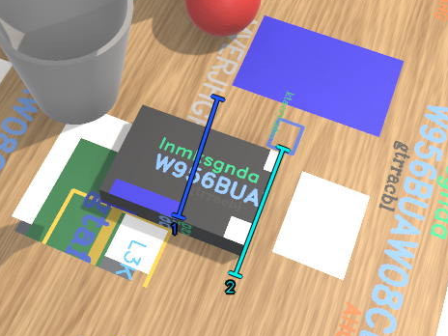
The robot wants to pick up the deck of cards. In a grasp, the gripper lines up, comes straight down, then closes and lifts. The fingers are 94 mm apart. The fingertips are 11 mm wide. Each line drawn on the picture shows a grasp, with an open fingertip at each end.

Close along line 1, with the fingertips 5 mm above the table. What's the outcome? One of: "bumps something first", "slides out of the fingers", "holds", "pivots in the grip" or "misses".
bumps something first
